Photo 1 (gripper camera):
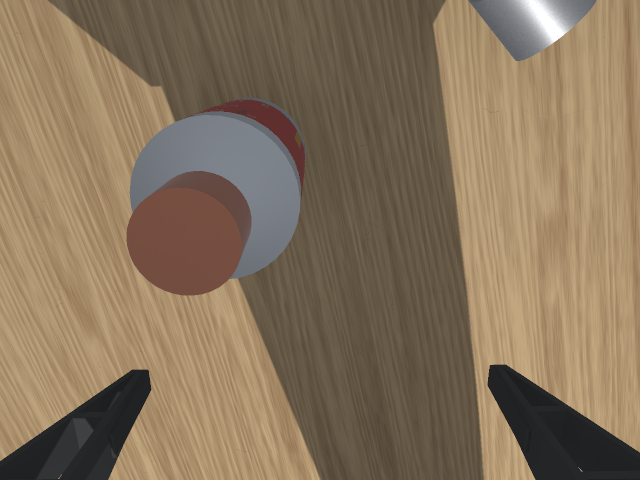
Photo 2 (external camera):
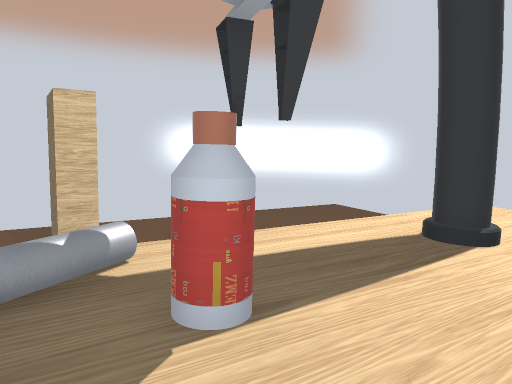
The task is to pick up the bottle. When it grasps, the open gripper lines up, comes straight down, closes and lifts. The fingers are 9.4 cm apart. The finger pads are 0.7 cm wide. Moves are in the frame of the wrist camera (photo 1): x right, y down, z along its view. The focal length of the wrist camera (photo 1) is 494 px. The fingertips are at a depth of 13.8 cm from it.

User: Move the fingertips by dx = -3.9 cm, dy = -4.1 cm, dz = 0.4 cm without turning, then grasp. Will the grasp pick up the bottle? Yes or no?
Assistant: Yes
